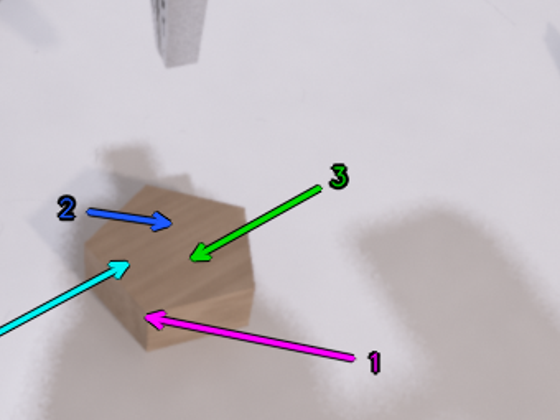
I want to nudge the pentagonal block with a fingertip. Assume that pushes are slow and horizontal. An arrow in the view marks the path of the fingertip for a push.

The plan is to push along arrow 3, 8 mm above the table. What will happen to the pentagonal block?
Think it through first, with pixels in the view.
The push goes from (318, 188) to (193, 257).
In the view, it goes mostly left.
The center of mass is at (174, 264). Projected to the push's height, it's at (173, 268).
The push's line passes through the center of mass.
Pushing left, through the center of mass, slides it with almost no turn.
Answer: It slides along with almost no turn.
